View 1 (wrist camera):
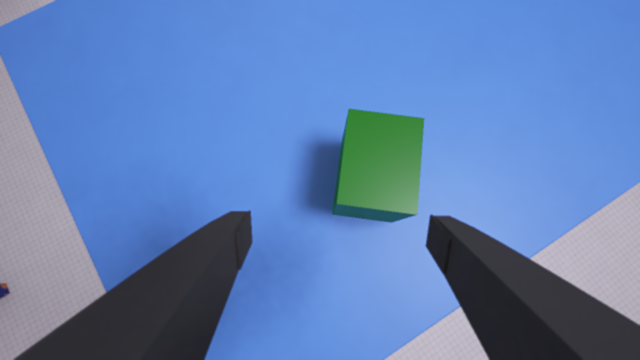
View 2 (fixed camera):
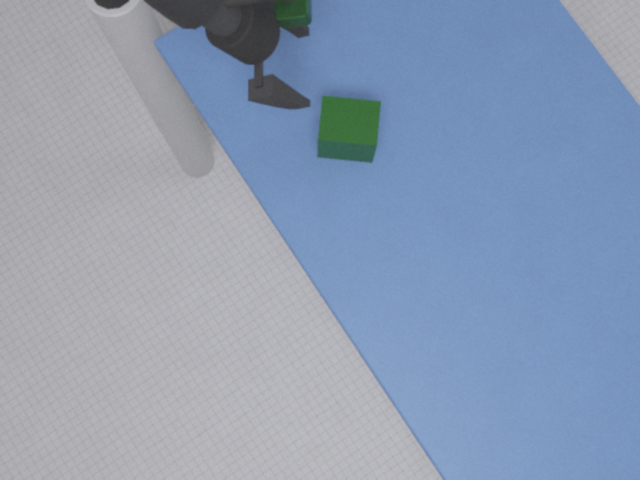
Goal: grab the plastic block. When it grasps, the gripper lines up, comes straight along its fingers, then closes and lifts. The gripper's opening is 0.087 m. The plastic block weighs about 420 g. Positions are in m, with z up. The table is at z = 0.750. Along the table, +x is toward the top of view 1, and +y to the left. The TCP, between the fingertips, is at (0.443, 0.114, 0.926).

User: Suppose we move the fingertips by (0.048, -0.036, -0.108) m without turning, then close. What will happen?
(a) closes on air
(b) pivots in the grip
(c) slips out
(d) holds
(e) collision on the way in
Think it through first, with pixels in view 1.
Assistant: Open fingertips: (322, 178) and (422, 180)
Their height above the table: 0.068 m
Way in: clear.
The fingers overlap it by 0.028 m from their tips.
Width at the pads: 0.067 m
Once gripped, the pads press on it about 5° from head-on.
Weight: about 420 g
Center of mass: (372, 172)
The pads can hold that.
Answer: d

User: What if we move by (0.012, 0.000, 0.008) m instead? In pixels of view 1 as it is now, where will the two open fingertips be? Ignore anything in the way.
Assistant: (249, 200) and (431, 204)

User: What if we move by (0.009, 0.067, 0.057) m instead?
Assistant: (5, 188) and (276, 194)

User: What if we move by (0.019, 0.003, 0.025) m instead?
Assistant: (233, 177) and (436, 181)

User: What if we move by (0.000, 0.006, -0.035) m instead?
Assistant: (254, 229) and (398, 233)

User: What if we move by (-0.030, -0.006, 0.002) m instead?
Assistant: (260, 289) and (446, 294)

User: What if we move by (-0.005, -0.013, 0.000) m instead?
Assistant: (278, 236) and (454, 240)

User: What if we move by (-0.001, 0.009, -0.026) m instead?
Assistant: (246, 230) and (397, 233)

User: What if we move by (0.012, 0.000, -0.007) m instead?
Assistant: (256, 204) and (420, 208)
